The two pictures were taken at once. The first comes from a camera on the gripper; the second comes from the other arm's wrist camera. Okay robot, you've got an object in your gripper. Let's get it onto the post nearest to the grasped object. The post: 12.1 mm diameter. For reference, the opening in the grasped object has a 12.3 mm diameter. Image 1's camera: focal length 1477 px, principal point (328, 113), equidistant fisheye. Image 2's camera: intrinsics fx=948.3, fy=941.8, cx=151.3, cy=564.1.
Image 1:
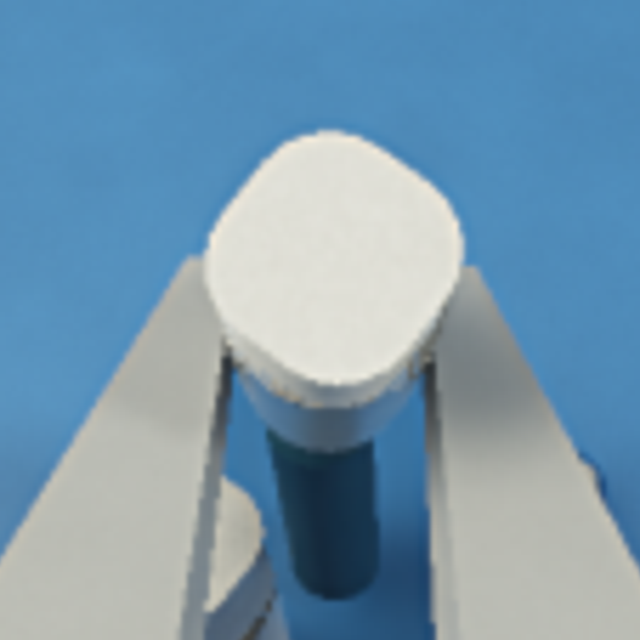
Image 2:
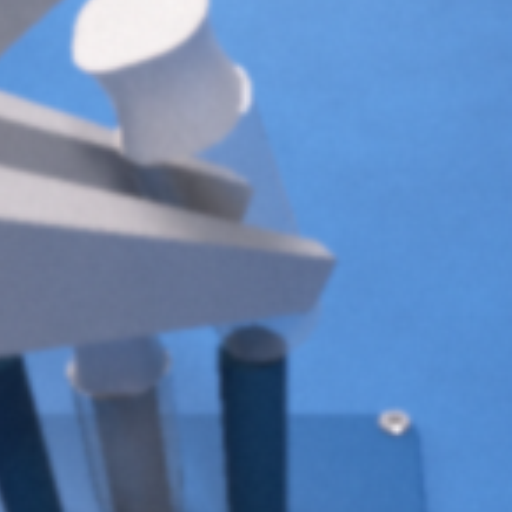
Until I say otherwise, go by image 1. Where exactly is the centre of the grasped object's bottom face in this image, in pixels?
(327, 371)

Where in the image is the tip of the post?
(317, 409)

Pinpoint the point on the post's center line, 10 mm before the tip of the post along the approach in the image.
(312, 365)

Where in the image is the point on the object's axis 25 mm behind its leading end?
(329, 332)

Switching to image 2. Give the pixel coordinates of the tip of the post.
(251, 339)

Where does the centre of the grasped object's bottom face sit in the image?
(269, 319)

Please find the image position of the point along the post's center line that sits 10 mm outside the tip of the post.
(249, 288)

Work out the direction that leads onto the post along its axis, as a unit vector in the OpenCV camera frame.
[0.11, 0.64, 0.76]

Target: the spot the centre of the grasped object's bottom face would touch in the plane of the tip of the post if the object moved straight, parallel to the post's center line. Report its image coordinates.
(269, 336)

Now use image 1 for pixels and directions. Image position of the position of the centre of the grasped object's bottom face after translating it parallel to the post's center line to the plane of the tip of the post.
(328, 386)

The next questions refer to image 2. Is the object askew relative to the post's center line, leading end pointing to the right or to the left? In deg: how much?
right, 15°

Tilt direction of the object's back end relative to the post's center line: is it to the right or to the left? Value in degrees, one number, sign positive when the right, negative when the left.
-15

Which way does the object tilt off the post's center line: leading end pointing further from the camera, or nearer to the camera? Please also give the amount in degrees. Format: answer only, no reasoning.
further, 14°

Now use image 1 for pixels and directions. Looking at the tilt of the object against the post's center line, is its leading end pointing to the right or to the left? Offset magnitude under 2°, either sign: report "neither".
neither

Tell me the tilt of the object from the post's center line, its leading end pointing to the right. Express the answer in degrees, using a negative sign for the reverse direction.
-1
